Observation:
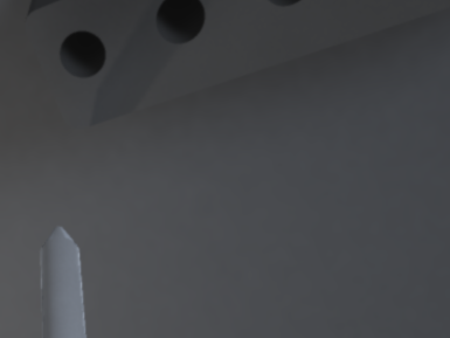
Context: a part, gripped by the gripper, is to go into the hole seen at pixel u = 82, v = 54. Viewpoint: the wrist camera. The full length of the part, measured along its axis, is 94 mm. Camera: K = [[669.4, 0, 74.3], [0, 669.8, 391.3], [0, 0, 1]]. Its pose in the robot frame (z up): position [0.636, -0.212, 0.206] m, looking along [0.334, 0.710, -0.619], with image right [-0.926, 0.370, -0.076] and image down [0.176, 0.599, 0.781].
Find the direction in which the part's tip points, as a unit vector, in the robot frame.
[0.11, -0.06, -0.99]
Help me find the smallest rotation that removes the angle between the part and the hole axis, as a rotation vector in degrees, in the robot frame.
[3, 6, 0]
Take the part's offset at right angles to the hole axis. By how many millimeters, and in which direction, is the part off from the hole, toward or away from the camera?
38.8 mm away from the camera
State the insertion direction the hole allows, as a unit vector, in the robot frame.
[0.00, 0.00, -1.00]
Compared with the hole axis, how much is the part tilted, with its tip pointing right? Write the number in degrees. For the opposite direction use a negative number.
-7
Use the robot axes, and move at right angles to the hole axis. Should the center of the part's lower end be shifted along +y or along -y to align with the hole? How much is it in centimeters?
3.38 cm -y
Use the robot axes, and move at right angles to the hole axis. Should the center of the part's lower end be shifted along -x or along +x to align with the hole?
-x
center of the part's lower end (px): (58, 230)
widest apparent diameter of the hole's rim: 47 px
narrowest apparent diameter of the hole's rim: 46 px
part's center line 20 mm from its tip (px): (61, 281)
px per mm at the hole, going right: 4.2
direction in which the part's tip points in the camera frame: [-0.05, -0.79, 0.61]
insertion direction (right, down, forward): [0.08, -0.78, 0.62]
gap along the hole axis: 1.75 cm
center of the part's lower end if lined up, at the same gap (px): (77, 91)
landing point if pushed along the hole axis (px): (64, 191)
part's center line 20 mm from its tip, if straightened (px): (51, 280)
